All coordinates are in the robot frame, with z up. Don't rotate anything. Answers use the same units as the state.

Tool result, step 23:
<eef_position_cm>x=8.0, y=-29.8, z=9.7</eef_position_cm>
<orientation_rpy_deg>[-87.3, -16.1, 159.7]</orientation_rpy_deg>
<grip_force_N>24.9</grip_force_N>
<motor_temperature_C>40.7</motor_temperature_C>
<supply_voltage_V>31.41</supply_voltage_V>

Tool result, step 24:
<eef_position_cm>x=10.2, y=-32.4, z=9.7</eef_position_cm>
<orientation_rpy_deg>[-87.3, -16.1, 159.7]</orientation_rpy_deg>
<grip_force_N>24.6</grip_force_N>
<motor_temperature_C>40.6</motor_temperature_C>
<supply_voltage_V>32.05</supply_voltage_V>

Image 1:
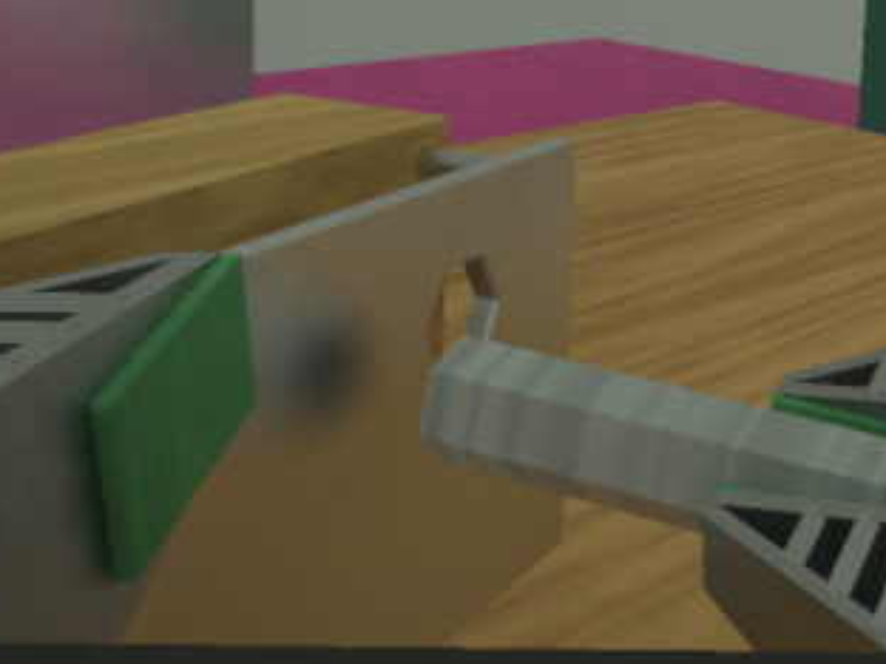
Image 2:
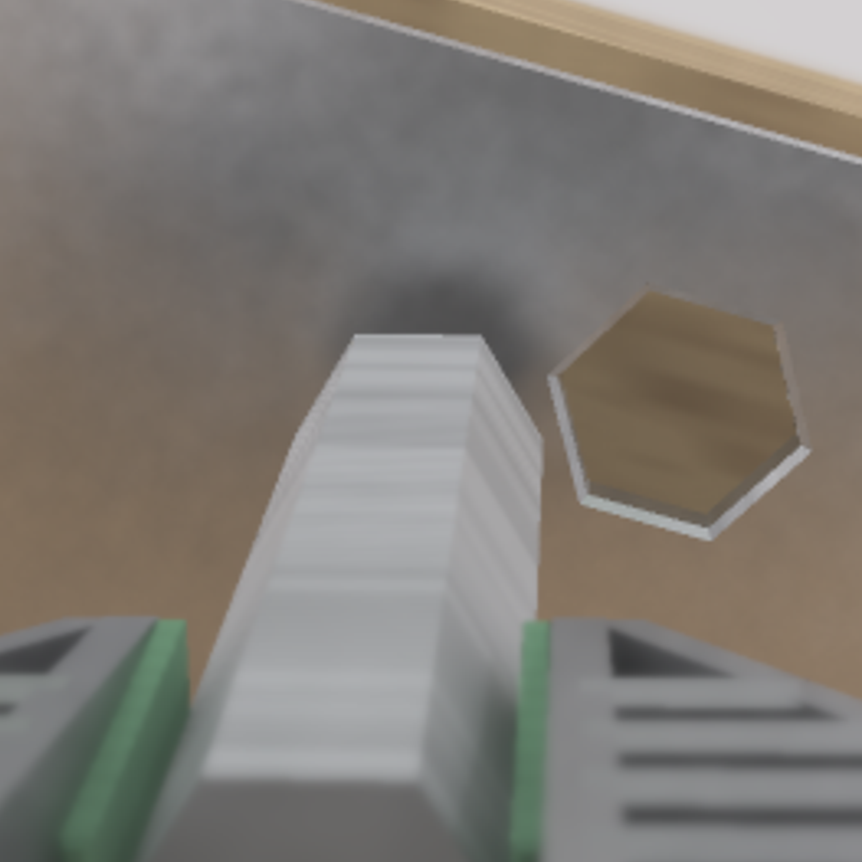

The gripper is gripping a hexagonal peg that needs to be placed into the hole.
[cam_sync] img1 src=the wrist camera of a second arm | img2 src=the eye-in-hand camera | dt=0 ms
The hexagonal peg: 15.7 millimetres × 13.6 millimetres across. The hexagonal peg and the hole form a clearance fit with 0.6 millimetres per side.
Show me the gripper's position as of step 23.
x=8.0, y=-29.8, z=9.7
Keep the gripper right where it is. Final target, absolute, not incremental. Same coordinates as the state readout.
x=10.2, y=-32.4, z=9.7
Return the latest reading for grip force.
24.6 N
